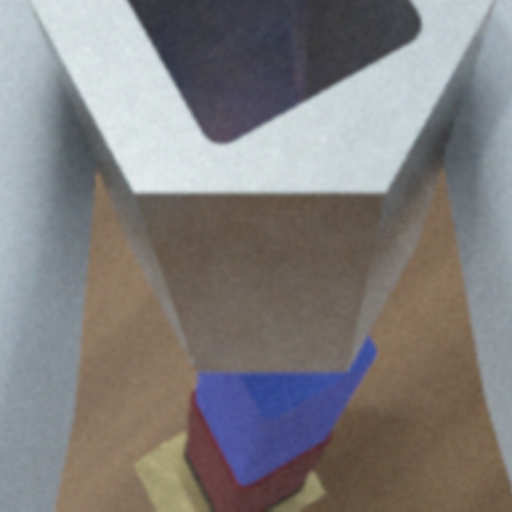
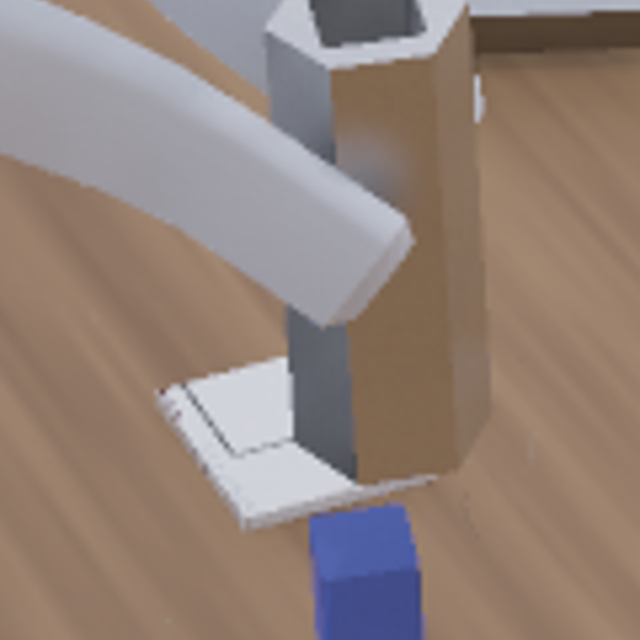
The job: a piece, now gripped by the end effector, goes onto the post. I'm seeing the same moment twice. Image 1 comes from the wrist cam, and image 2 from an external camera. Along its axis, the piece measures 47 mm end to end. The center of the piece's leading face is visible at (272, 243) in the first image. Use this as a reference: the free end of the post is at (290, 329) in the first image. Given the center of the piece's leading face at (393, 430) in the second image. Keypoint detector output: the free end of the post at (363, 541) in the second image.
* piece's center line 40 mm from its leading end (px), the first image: (264, 45)
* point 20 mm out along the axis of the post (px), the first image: (313, 264)
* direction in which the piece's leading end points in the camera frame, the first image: [0.00, 0.43, 0.90]
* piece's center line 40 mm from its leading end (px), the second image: (370, 77)
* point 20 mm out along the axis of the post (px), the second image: (352, 380)
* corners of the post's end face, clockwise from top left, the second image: (306, 517), (403, 502), (420, 566), (322, 581)
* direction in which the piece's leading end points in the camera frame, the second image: [0.03, 0.88, 0.47]
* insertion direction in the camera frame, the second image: [0.02, 0.85, 0.53]
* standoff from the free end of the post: 12.9 mm
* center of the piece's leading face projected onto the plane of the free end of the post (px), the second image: (400, 533)
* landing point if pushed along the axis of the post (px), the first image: (262, 286)
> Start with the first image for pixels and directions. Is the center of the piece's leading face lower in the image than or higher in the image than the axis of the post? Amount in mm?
higher, 3.0 mm
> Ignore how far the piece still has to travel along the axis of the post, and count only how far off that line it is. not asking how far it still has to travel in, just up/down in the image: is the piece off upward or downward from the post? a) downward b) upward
b
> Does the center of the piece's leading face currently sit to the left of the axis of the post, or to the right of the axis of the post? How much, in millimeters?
left, 2.1 mm
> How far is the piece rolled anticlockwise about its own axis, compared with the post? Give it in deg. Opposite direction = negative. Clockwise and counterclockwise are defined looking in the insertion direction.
0
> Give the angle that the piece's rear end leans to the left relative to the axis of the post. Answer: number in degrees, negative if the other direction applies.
4
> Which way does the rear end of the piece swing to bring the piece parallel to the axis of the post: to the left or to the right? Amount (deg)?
right, 4 degrees
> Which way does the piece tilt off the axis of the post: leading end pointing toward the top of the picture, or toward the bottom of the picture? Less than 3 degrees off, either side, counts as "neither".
neither
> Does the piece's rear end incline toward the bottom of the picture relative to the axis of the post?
yes
